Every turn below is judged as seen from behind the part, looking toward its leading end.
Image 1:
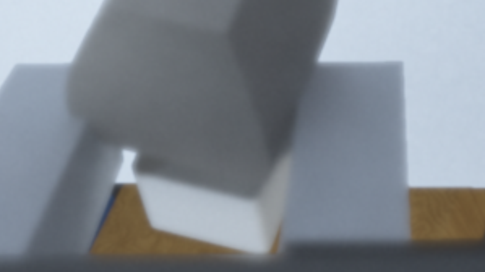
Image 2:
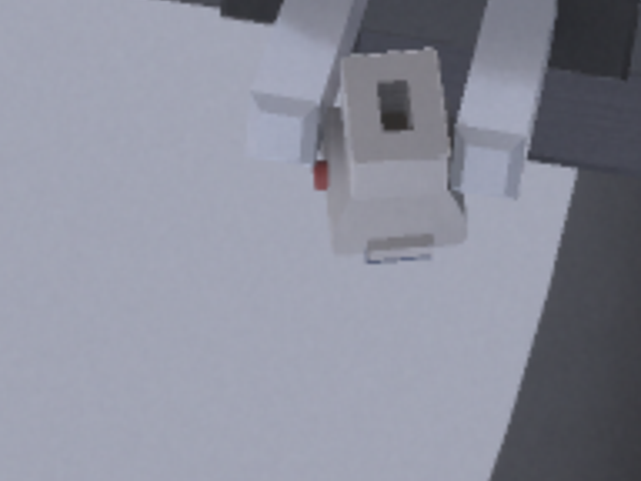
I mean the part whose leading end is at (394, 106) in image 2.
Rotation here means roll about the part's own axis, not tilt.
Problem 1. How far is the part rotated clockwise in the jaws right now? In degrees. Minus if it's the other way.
+17
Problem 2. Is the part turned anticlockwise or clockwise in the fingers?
Clockwise
